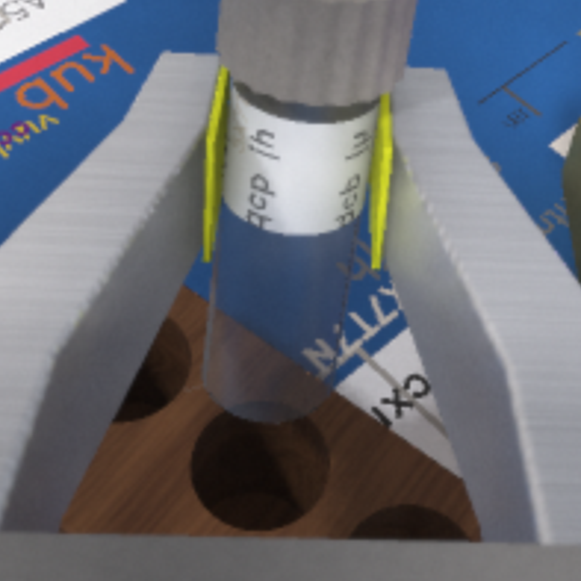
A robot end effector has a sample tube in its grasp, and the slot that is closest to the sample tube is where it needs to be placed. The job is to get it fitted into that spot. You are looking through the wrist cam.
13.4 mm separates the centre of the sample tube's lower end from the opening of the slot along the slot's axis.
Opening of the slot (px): [260, 463]
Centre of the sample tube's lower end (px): [268, 378]
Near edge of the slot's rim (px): [253, 531]
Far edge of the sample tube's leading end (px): [271, 337]
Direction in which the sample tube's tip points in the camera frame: [-0.16, 0.88, 0.44]
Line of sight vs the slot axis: 28 degrees
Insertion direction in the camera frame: [-0.15, 0.73, 0.66]
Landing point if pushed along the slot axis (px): [263, 427]
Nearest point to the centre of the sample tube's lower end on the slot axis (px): [265, 415]
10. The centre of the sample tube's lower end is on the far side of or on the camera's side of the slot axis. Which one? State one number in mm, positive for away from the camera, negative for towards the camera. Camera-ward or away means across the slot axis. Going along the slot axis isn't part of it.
5.7
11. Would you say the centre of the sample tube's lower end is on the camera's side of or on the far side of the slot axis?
Far side
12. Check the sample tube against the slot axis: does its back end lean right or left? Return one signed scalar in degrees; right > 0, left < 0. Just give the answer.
2
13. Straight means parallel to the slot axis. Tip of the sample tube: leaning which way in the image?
Left
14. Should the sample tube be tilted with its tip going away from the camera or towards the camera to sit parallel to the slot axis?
Away
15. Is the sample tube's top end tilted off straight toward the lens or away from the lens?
Away from the lens, 15 degrees.
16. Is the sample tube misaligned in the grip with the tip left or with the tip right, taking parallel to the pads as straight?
Left
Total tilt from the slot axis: 15 degrees
